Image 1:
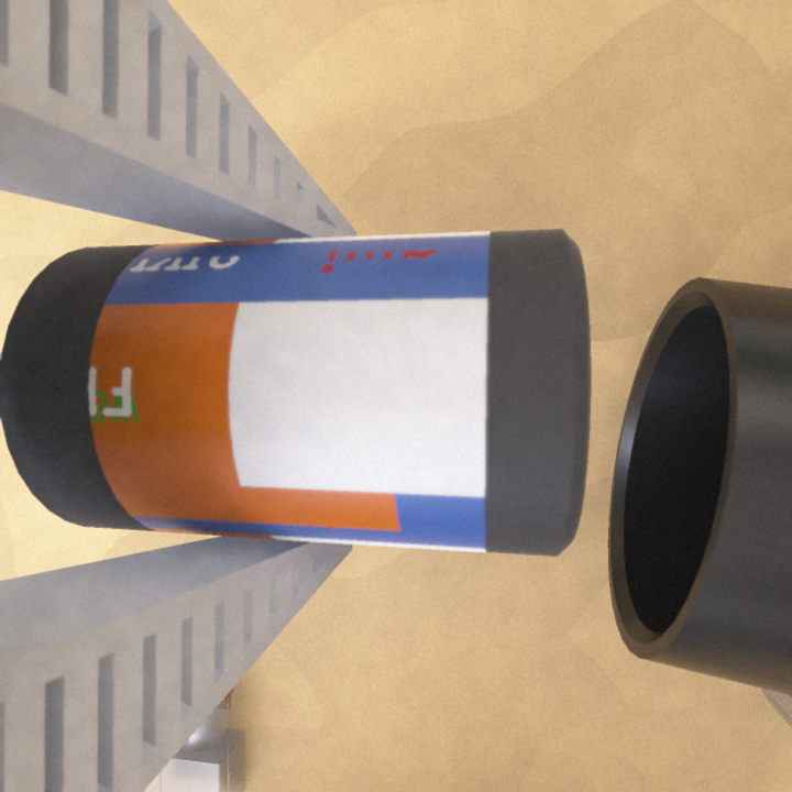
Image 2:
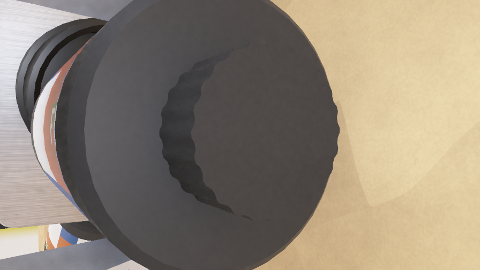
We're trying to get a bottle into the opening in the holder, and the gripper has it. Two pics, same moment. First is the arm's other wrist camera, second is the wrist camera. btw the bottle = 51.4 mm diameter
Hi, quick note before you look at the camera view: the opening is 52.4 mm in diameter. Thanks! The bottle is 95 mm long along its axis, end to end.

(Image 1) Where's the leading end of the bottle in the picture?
(566, 393)

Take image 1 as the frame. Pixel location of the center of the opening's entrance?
(654, 462)

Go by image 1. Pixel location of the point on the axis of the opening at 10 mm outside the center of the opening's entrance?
(592, 451)

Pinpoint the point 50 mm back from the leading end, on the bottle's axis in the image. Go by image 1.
(274, 389)

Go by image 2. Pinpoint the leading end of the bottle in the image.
(113, 129)

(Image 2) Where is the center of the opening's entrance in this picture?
(116, 100)

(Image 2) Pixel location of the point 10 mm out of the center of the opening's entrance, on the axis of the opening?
(123, 103)

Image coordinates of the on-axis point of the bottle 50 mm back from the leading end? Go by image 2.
(164, 130)

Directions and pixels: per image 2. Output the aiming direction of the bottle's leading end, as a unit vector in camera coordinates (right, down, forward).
[-0.51, -0.01, 0.86]

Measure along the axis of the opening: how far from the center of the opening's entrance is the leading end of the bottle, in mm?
16.3 mm

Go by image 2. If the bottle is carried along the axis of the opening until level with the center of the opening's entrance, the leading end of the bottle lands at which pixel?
(102, 123)

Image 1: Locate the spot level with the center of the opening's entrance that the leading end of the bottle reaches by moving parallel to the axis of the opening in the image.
(673, 410)

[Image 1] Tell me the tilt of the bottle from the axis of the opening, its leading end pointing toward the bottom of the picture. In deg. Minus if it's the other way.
-9

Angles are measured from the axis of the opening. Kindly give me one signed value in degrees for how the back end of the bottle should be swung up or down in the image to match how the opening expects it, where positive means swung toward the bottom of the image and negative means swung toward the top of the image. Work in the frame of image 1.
-9°

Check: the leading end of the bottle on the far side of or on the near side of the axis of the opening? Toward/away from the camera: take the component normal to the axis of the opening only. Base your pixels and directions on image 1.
near side

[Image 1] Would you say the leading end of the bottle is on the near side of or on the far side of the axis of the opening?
near side

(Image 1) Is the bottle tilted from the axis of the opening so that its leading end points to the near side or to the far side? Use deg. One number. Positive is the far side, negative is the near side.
1

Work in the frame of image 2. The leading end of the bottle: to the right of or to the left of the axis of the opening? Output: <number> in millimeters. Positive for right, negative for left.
-5.6

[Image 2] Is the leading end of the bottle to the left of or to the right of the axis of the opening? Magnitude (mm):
left, 5.6 mm
